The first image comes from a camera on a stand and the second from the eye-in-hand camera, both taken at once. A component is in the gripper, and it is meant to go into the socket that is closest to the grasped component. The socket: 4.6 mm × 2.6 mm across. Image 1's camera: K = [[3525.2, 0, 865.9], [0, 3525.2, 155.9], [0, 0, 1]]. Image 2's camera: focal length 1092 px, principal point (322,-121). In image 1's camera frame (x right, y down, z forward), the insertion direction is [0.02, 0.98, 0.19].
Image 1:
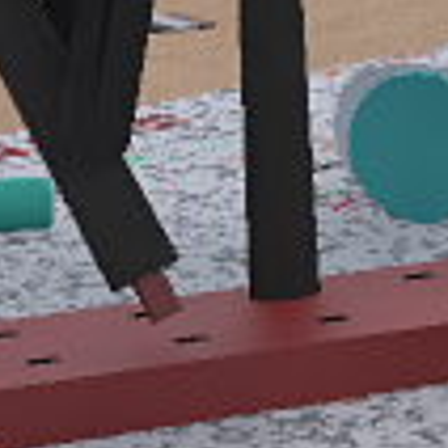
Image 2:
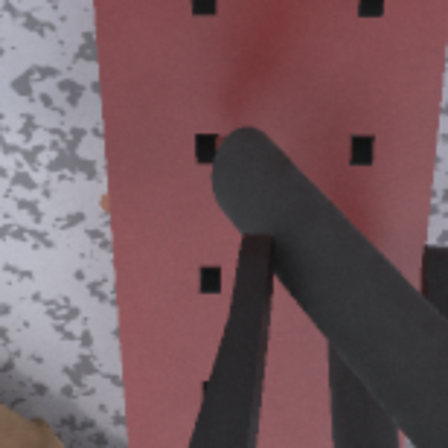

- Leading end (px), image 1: (168,316)
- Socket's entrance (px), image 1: (190,339)
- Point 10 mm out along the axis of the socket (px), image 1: (187,270)
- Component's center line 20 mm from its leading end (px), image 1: (101,191)
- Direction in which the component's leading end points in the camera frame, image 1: [0.47, 0.88, 0.02]
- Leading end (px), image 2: (226,152)
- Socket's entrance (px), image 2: (207,149)
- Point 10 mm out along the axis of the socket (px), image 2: (201,211)
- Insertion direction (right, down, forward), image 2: [-0.03, -0.46, 0.89]
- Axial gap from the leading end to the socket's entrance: 3.1 mm
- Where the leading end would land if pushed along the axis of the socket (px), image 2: (227,134)
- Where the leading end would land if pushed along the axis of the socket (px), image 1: (169,338)
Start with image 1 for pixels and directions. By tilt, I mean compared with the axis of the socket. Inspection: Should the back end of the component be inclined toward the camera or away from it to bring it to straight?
The back end should be inclined 15.3° toward the camera.
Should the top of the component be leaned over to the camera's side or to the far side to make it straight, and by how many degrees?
To the camera's side, 15.3 degrees.
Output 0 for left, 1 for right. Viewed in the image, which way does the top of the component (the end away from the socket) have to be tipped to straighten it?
1
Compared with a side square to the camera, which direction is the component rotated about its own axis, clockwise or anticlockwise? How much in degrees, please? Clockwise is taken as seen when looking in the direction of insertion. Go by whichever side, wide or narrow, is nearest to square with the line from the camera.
Unclear from this view: somewhere between 36.0 deg clockwise and 27.0 deg anticlockwise. A closer look or another angle would help.
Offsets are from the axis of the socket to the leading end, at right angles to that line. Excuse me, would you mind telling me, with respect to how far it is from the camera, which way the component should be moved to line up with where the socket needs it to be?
Nearer the camera
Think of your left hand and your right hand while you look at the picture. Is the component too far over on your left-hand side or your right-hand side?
It's too far over on the left-hand side.
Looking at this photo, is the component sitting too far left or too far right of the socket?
It's sitting too far left.
